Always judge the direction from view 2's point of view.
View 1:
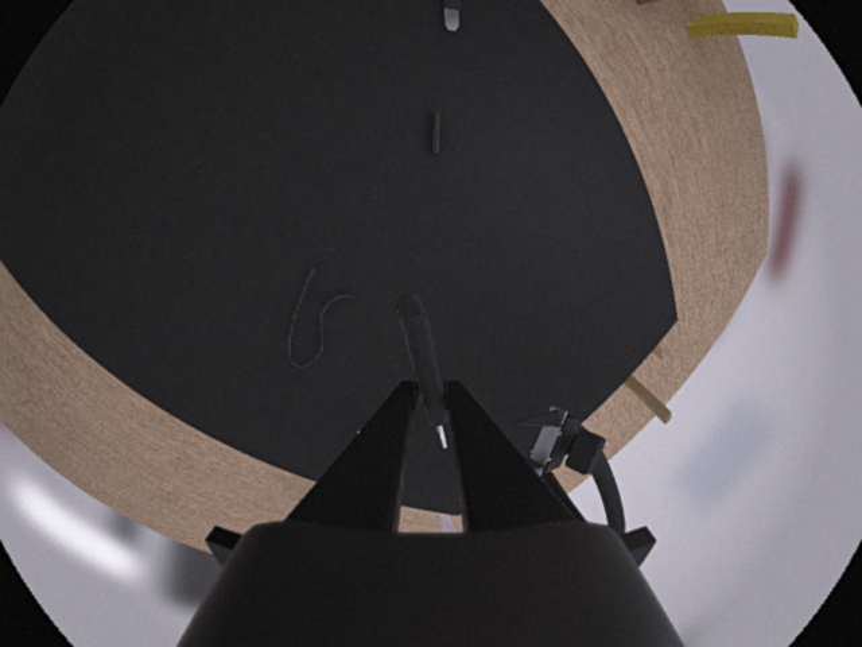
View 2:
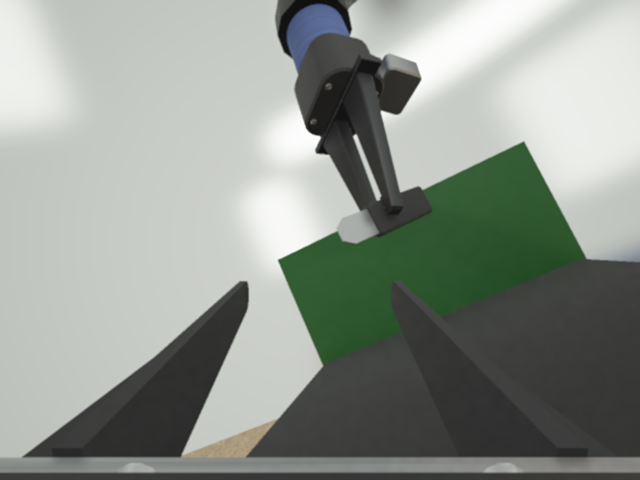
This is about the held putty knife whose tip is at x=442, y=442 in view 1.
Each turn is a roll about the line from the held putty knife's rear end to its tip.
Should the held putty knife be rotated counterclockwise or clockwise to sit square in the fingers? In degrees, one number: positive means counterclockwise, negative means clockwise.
16
